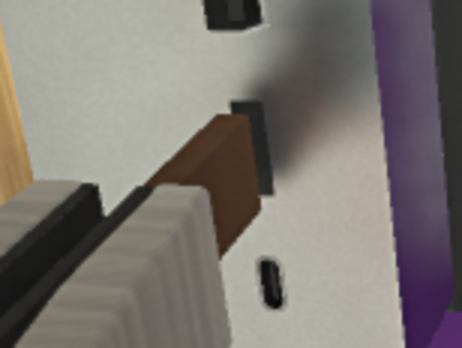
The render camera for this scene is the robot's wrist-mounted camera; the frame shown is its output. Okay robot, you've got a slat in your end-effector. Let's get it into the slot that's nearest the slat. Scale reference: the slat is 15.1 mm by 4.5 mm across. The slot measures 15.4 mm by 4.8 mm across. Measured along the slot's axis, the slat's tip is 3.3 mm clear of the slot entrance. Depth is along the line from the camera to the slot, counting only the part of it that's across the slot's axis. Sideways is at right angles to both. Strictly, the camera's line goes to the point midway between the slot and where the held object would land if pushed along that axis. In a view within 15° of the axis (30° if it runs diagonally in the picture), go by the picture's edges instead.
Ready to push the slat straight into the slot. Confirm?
Yes. It's lined up and straight, so guide it straight in.
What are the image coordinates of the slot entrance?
[252, 149]
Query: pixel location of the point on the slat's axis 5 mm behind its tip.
[221, 181]
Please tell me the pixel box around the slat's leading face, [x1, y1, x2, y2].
[217, 112, 262, 209]
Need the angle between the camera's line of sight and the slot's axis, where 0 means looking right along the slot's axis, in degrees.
41°
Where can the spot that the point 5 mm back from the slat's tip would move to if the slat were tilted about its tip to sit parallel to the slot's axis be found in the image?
[221, 181]
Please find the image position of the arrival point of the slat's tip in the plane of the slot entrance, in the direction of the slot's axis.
[252, 149]
